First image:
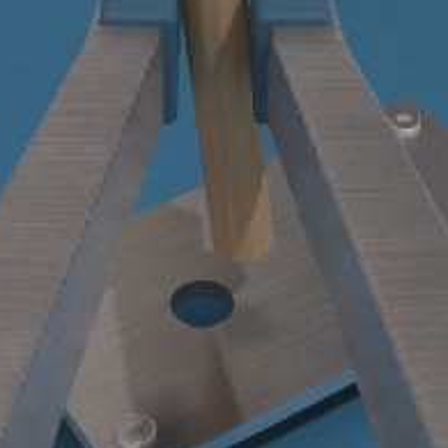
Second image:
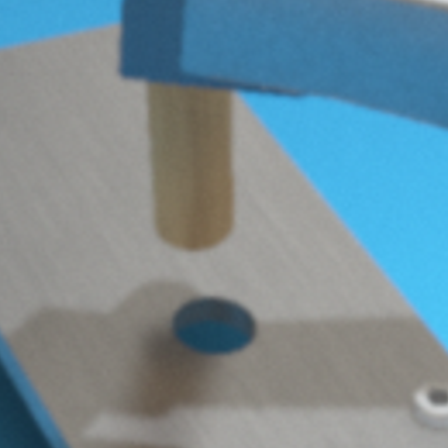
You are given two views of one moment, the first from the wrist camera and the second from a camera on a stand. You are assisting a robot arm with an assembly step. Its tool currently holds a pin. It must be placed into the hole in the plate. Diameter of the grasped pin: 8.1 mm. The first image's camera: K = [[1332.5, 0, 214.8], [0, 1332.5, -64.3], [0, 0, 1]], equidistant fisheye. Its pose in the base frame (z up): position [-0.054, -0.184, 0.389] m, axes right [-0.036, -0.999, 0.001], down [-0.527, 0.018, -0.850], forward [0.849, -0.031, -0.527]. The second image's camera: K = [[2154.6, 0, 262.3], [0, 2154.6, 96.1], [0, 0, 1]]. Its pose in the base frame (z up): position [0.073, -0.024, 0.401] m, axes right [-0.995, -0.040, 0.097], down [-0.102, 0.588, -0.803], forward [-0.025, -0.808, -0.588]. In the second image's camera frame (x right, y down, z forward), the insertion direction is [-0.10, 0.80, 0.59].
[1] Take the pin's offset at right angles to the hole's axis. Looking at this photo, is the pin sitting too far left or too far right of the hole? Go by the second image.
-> It's sitting too far left.

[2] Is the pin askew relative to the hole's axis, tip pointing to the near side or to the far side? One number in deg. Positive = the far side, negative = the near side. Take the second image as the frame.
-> 6

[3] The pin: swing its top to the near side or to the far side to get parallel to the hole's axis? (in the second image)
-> far side

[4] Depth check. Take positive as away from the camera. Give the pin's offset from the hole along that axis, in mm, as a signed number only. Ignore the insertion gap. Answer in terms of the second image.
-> +5.7

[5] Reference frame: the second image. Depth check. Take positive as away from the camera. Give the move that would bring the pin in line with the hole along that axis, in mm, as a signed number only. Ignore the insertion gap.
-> -5.7

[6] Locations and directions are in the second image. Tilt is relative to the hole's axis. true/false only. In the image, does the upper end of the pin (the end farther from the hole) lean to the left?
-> true

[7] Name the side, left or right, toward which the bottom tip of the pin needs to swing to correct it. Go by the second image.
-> left
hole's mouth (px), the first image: (202, 303)
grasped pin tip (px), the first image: (243, 246)
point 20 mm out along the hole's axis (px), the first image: (201, 197)
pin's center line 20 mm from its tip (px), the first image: (228, 125)
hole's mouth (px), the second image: (214, 325)
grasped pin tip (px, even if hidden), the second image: (194, 227)
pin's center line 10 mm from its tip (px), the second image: (191, 155)
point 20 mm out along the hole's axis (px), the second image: (231, 171)
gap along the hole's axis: 7.9 mm
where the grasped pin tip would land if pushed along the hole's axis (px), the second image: (188, 285)
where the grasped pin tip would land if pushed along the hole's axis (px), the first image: (242, 286)
